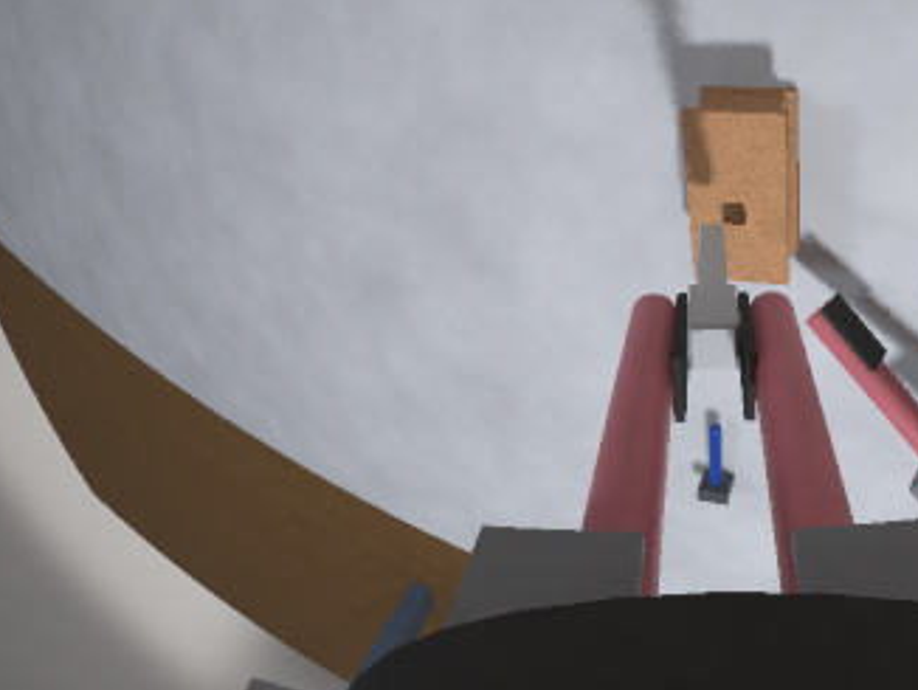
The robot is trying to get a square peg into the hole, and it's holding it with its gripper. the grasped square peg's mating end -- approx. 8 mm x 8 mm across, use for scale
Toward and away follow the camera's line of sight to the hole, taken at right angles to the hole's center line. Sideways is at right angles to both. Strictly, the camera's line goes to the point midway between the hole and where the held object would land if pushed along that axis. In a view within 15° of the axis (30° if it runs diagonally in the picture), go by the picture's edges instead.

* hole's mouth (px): (733, 213)
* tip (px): (711, 236)
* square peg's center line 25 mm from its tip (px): (711, 262)
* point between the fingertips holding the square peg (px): (713, 322)
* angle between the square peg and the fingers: 0 degrees
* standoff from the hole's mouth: 21 mm
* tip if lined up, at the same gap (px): (718, 243)
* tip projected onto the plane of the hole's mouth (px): (726, 206)
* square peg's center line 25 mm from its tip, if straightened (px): (689, 277)
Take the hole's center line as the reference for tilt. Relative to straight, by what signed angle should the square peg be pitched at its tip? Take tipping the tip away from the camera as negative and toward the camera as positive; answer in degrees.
+17°
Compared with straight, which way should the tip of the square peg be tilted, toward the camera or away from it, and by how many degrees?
Toward the camera, 17°
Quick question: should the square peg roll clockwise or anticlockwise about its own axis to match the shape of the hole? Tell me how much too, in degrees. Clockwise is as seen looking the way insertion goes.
Can't tell exactly from this view: probably between 18 degrees clockwise and 15 degrees anticlockwise. A closer look or another angle would help.
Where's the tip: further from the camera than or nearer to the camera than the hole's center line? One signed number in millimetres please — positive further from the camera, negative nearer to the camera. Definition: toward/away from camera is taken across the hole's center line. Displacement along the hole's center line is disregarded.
-1
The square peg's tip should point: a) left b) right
b
